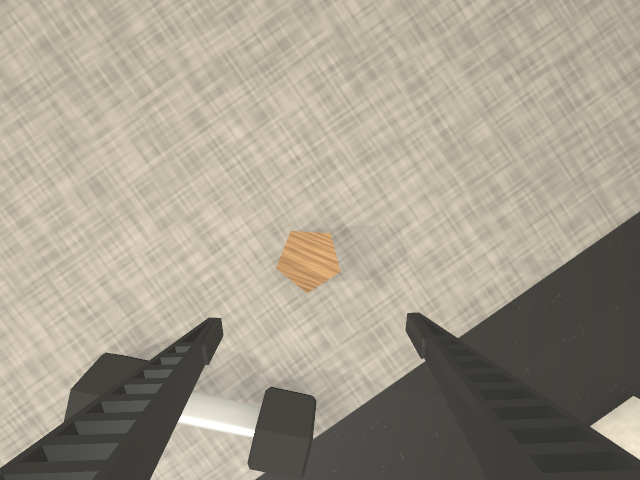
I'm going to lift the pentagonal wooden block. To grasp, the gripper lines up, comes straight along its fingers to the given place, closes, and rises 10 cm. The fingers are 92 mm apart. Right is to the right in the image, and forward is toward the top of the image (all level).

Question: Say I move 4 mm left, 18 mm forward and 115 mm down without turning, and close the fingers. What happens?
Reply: It's held firmly, and lifts cleanly.
